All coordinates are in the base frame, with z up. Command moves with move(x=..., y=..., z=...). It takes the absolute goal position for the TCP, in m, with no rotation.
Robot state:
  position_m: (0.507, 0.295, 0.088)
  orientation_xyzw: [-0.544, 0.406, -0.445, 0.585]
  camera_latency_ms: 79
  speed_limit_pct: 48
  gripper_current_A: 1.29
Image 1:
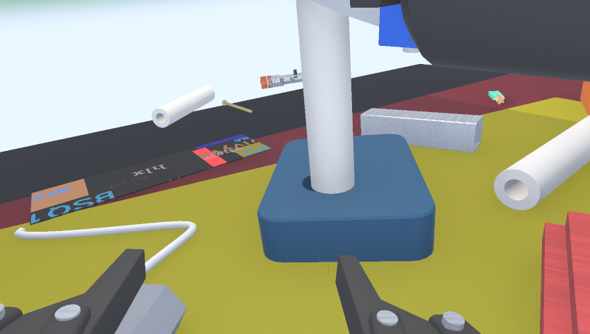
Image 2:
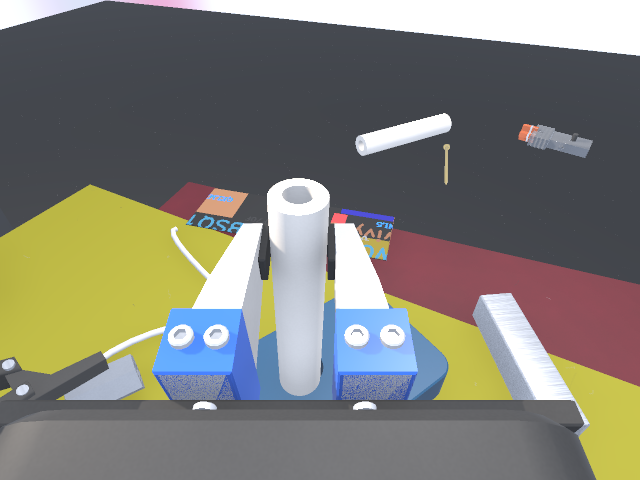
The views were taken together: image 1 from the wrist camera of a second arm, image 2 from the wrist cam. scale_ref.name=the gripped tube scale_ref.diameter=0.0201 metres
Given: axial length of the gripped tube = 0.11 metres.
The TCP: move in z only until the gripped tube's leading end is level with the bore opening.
move(x=0.507, y=0.295, z=0.088)
